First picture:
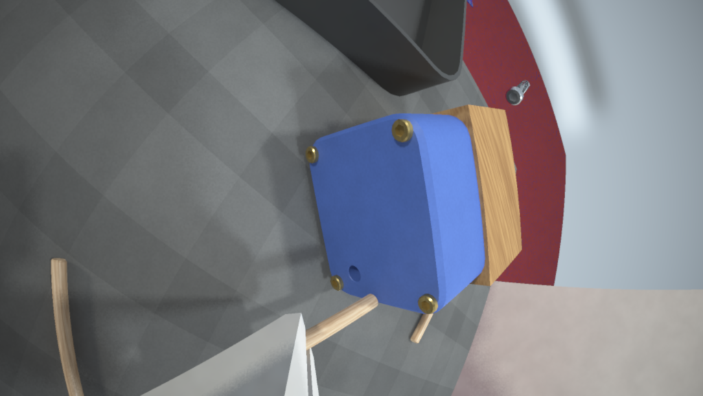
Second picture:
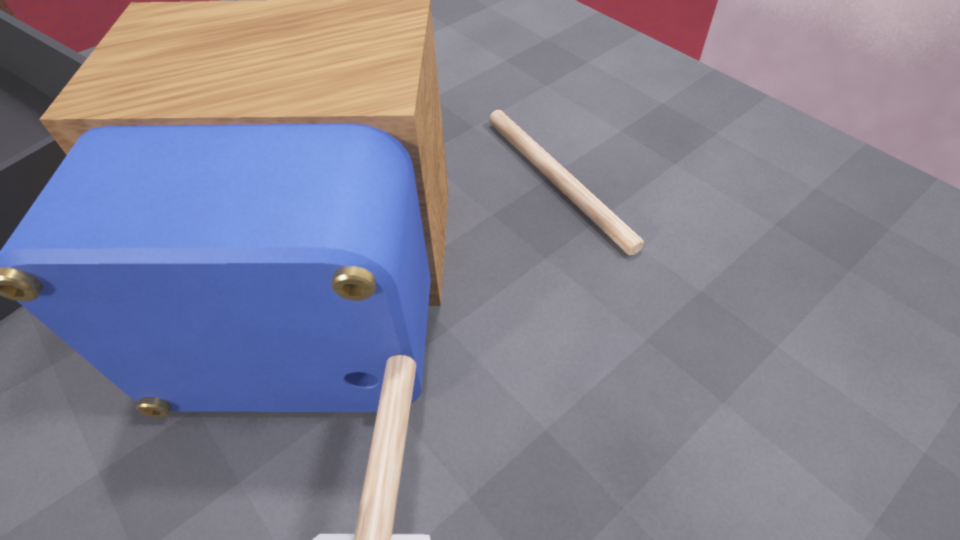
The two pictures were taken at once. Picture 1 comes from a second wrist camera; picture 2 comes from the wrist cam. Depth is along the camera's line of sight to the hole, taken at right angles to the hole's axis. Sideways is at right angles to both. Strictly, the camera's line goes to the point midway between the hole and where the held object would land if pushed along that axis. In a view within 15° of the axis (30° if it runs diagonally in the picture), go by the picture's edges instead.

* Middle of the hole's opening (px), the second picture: [361, 380]
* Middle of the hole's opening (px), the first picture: [354, 273]
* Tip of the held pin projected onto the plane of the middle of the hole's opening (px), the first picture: [373, 299]
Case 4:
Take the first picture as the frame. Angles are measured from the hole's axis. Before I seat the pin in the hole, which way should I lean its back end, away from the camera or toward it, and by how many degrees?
Away from the camera, by 5 degrees.
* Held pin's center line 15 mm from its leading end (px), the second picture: [388, 439]
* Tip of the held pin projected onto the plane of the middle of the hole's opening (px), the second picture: [402, 360]
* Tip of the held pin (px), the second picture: [401, 361]
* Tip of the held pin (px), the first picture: [372, 300]
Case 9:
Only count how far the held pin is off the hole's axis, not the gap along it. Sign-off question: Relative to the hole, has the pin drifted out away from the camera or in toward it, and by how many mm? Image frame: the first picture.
In toward the camera, 3 mm
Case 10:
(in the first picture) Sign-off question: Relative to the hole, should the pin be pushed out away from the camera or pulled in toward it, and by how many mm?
Out away from the camera, 3 mm
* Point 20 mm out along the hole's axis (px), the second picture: [344, 487]
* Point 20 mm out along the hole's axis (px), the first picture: [309, 294]
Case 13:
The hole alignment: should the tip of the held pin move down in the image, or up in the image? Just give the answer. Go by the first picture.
Up
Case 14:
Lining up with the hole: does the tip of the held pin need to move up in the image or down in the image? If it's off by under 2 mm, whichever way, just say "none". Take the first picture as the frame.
Up
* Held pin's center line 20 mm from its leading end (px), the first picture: [332, 324]
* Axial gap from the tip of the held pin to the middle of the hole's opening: 0 mm
